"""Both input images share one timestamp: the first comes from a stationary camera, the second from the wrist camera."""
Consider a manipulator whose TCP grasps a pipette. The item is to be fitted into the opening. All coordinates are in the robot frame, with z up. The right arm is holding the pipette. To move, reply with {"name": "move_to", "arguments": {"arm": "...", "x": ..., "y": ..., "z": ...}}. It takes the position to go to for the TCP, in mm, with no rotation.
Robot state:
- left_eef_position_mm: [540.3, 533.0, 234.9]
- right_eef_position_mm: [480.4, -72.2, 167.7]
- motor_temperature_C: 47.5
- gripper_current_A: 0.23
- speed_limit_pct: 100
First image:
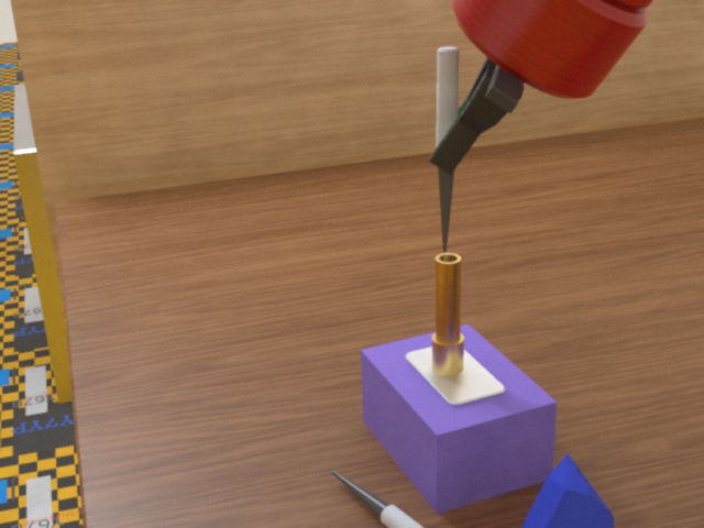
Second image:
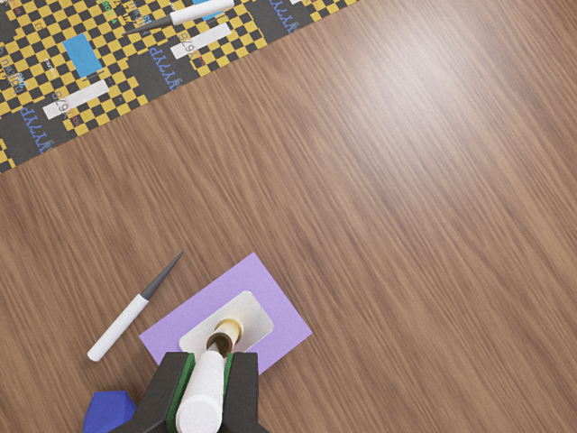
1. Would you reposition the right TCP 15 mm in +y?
{"name": "move_to", "arguments": {"arm": "right", "x": 480.4, "y": -57.2, "z": 167.7}}
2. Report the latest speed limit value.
100%
